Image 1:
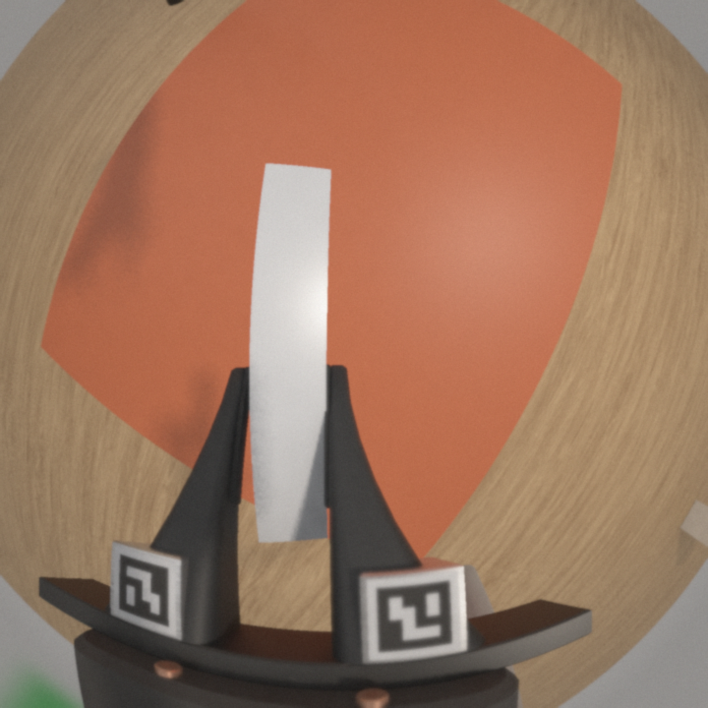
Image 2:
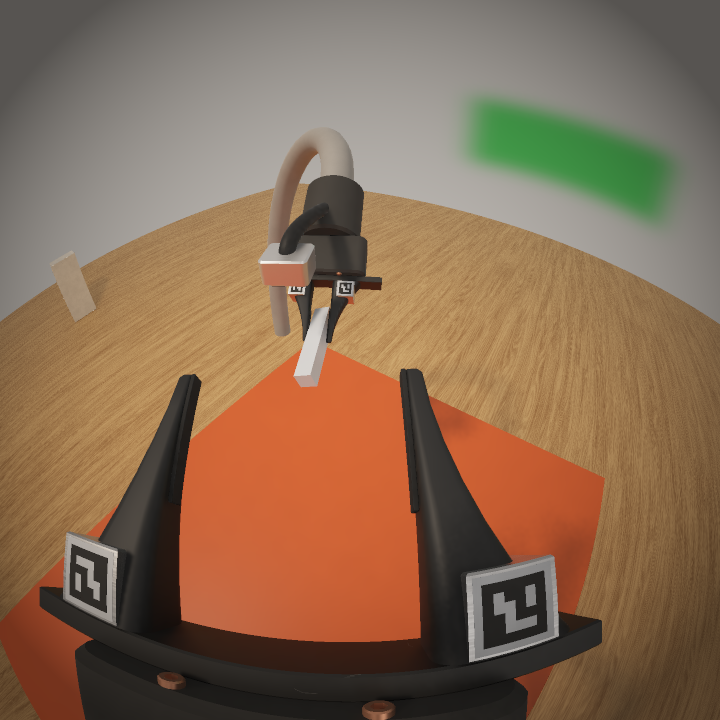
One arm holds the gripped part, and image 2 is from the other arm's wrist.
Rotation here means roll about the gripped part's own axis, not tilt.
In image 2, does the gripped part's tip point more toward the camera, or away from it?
Toward

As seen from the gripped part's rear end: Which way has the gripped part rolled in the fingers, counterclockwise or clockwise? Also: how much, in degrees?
16° clockwise

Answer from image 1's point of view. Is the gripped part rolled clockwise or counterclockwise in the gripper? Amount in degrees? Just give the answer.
16° clockwise

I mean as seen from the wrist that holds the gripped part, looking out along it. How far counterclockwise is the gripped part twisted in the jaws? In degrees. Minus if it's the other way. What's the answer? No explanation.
-16

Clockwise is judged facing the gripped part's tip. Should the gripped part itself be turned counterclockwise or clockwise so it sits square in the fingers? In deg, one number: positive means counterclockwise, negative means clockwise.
-16
